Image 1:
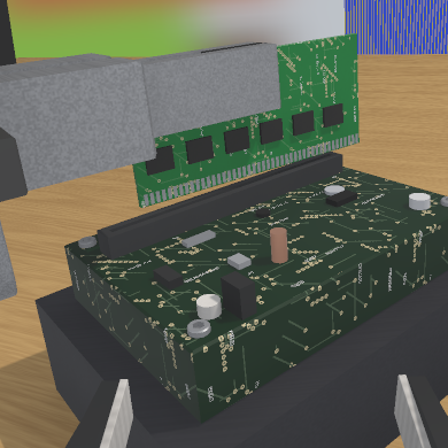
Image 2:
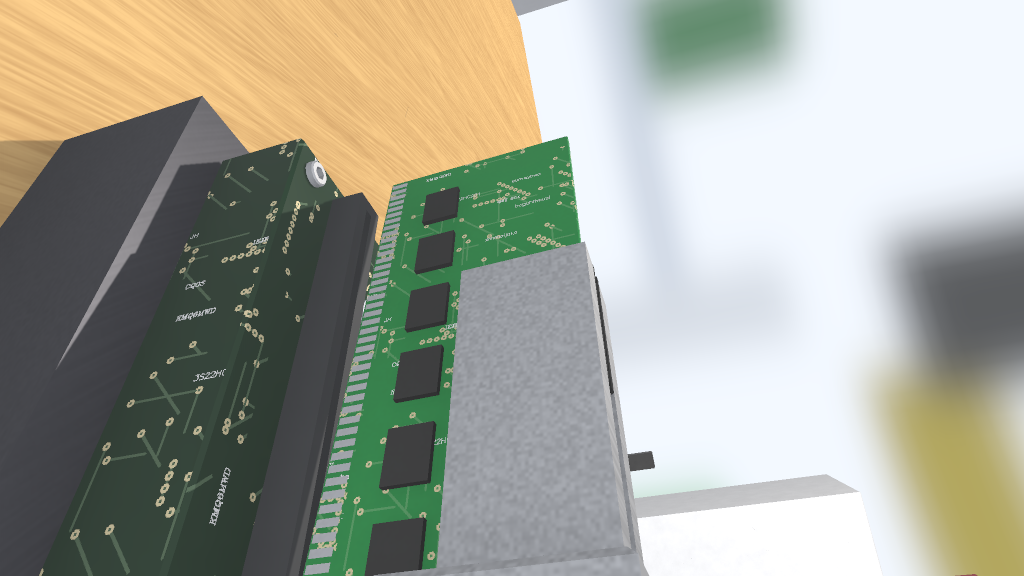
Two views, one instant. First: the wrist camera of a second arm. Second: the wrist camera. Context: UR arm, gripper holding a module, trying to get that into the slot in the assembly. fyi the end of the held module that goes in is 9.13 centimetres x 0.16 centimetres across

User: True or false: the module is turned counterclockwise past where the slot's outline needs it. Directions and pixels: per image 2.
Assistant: False
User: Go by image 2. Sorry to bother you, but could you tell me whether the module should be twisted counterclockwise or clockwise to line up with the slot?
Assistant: Counterclockwise
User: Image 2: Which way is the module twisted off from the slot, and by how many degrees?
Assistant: Clockwise, 4.7°
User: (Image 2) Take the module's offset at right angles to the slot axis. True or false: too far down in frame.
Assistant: False
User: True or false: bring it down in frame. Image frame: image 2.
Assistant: True
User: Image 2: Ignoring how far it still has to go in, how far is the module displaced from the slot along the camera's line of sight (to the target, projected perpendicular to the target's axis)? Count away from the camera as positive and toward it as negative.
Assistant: +7 mm
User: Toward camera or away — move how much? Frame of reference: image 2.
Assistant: 7 mm toward the camera.
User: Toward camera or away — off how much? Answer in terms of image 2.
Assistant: 7 mm away from the camera.
